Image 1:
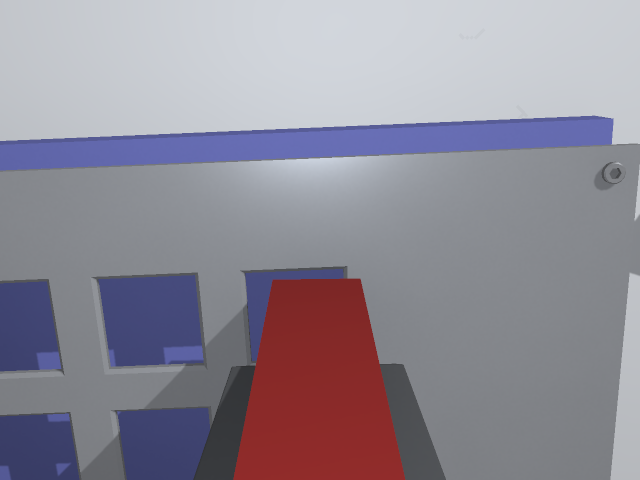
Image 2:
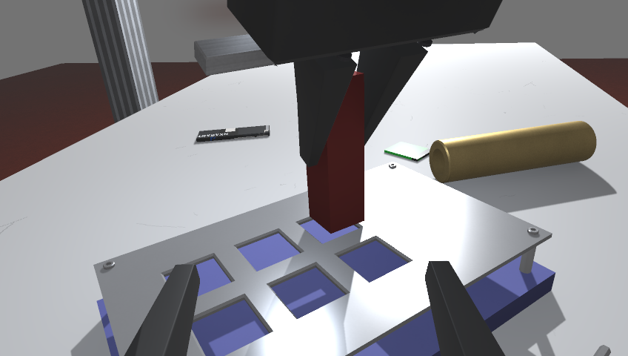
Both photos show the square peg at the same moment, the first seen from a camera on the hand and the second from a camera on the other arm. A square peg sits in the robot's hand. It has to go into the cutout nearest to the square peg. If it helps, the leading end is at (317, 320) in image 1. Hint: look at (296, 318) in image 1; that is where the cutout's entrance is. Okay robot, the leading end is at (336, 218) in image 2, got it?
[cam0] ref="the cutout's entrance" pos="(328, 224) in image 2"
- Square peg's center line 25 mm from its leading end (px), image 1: (317, 374)
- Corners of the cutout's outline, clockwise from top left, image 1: (244, 274), (343, 270), (346, 361), (251, 365)
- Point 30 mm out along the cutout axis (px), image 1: (291, 385)
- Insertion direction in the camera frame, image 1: [-0.01, -0.26, 0.96]
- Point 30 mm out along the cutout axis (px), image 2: (326, 165)
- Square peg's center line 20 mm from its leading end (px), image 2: (335, 180)
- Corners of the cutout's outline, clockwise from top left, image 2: (297, 222), (334, 208), (360, 226), (322, 242)
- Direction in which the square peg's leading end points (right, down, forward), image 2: [0.05, 0.90, 0.43]
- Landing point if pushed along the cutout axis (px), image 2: (336, 221)
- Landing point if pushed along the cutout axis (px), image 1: (317, 317)
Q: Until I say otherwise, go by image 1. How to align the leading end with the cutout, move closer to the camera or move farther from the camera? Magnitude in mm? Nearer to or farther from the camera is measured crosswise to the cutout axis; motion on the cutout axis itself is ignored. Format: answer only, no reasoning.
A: 0.4 mm farther
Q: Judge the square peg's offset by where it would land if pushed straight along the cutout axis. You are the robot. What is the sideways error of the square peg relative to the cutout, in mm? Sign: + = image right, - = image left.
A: +4.5 mm
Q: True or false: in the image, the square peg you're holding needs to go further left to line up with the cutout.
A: True
